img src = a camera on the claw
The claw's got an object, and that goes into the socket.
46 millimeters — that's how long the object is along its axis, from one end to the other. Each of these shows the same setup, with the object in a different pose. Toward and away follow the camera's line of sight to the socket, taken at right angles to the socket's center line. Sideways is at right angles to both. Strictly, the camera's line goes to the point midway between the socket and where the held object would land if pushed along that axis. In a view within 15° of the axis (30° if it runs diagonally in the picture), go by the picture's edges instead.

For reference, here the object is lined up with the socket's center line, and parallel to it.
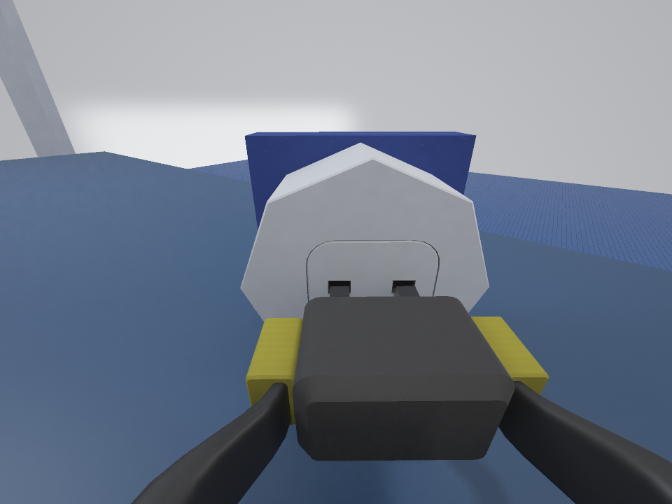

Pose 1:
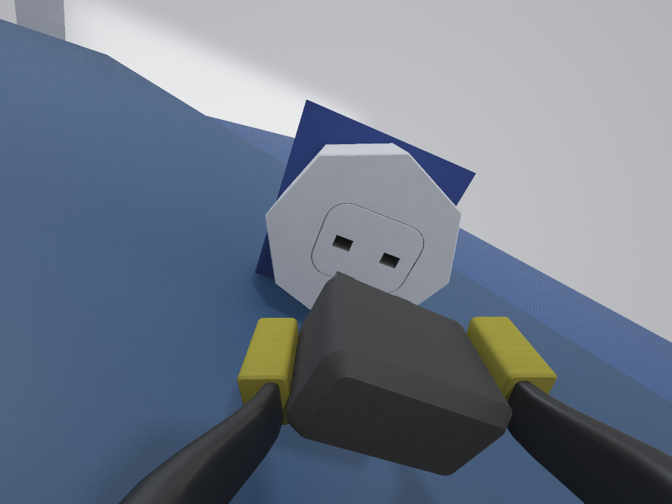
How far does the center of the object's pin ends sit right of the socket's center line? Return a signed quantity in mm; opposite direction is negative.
0.0

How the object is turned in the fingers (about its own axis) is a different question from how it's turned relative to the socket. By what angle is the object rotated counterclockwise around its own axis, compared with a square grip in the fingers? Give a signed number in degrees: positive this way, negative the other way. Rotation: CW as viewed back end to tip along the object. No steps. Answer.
-26

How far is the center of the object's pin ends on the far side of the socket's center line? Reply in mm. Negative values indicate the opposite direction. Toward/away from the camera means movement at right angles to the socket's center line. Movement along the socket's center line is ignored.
0.1
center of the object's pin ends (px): [372, 290]
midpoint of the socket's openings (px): [366, 252]
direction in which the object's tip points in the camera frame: [-0.01, -0.46, 0.89]
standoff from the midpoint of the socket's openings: 28.8 mm

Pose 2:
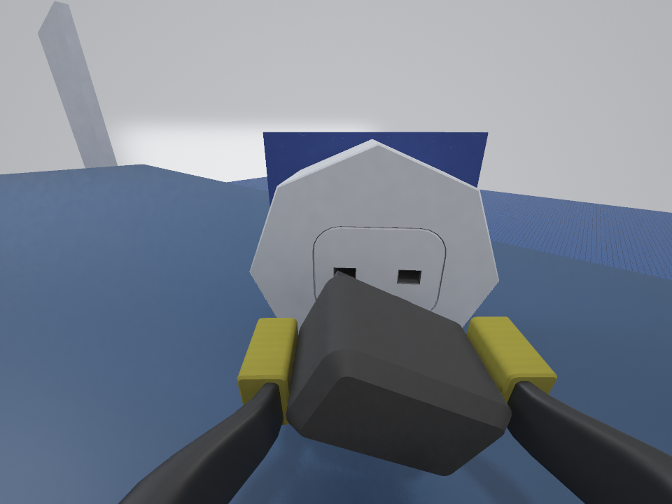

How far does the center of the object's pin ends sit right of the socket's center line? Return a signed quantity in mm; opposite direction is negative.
-2.1

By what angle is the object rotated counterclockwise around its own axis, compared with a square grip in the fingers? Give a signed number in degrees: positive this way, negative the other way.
-27

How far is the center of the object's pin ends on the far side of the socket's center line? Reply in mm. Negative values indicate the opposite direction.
3.2
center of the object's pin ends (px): [372, 290]
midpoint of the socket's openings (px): [376, 276]
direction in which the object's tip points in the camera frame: [-0.01, -0.46, 0.89]
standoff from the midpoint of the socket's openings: 3.8 mm

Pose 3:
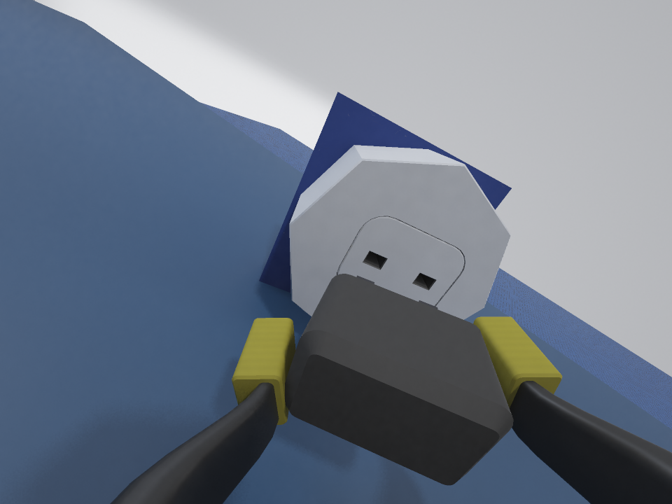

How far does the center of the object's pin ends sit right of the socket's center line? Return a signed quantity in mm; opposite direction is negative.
-4.8

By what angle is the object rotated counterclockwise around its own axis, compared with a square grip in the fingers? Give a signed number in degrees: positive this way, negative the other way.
-18
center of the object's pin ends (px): [394, 295]
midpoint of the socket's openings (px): [400, 271]
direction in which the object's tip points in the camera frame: [0.23, -0.38, 0.90]
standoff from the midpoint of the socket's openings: 13.9 mm

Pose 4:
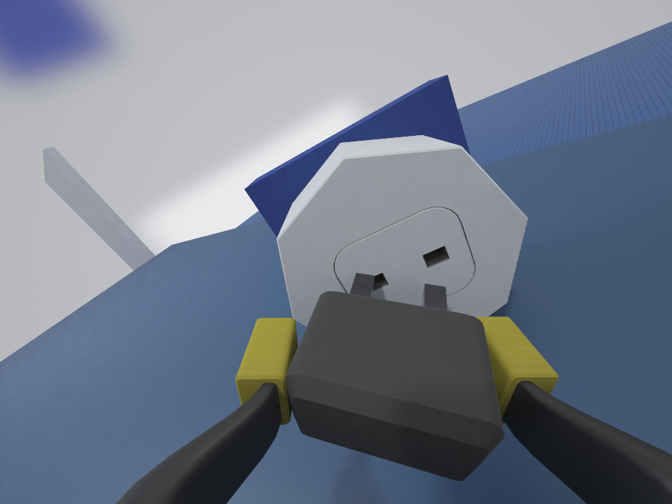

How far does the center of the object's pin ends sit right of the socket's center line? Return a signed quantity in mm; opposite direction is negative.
-3.4

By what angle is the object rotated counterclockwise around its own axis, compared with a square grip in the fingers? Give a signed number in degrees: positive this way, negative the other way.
1

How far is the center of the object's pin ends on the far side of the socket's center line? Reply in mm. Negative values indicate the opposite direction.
0.3
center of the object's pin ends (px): [398, 282]
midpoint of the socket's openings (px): [405, 270]
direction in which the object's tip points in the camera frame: [0.26, -0.59, 0.76]
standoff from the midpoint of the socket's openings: 5.2 mm

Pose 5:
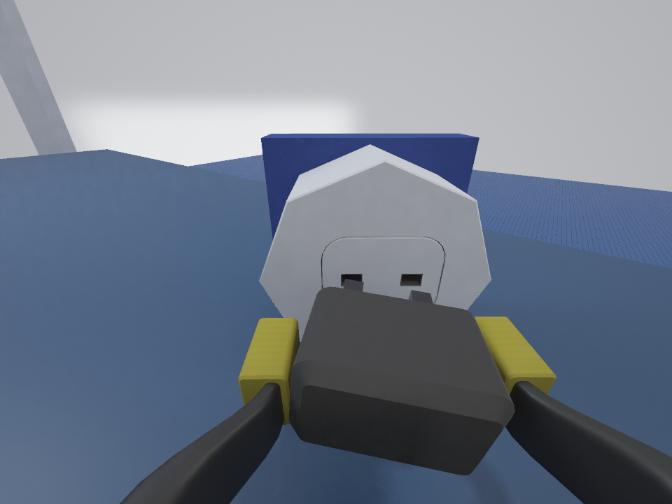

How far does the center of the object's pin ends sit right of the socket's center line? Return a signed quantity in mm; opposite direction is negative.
0.7

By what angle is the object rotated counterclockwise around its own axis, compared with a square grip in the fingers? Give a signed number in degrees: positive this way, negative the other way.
-6

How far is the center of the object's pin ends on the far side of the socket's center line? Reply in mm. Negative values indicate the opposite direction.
-2.0
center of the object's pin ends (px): [386, 289]
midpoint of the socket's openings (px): [381, 280]
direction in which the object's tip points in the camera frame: [0.14, -0.47, 0.87]
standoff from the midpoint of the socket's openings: 9.0 mm

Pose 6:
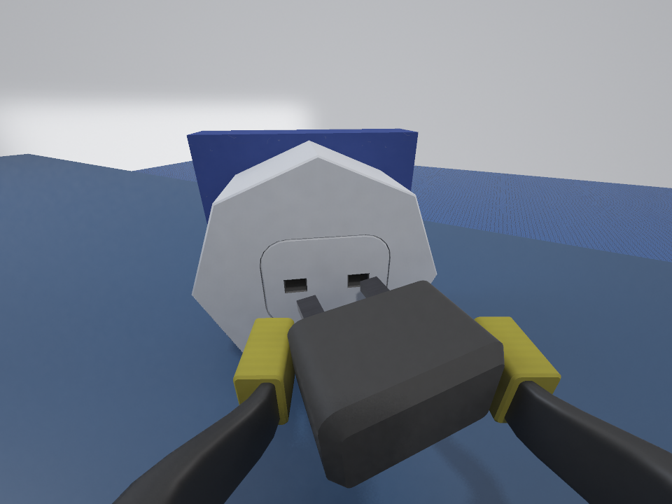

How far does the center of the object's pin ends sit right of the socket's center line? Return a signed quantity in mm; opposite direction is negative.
2.8

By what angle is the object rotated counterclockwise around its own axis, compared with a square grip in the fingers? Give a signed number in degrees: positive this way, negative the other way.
4
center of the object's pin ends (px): [338, 291]
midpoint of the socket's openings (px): [327, 283]
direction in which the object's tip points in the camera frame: [-0.37, -0.44, 0.82]
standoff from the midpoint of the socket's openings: 5.9 mm

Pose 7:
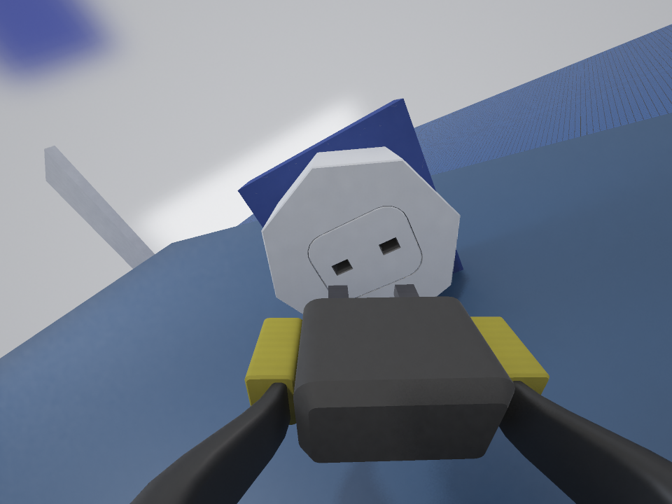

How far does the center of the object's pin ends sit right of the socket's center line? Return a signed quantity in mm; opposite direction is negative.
-0.6

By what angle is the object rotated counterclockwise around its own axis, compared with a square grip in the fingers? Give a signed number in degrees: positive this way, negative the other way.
0

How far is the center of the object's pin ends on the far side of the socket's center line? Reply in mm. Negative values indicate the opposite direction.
-2.0
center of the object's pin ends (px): [370, 288]
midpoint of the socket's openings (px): [365, 257]
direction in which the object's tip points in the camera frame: [-0.02, -0.48, 0.88]
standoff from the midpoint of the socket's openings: 25.9 mm
